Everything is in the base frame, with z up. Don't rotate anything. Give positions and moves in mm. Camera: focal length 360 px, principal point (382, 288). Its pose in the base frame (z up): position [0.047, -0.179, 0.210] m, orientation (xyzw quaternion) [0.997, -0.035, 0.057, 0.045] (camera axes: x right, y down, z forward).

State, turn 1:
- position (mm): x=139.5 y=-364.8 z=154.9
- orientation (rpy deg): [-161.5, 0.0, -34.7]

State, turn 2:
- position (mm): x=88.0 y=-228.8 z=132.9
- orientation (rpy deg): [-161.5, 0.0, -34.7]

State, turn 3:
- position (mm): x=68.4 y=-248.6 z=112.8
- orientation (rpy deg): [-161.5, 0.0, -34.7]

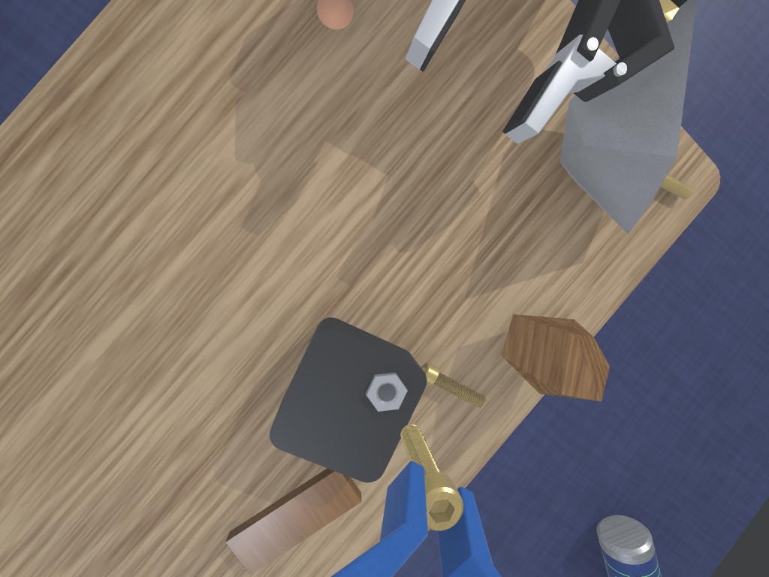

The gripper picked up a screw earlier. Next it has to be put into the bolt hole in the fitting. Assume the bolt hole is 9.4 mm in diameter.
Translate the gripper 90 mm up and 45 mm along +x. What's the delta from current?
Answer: x=45.0 y=0.0 z=90.0
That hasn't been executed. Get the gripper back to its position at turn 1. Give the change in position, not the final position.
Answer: x=71.1 y=-116.2 z=42.1
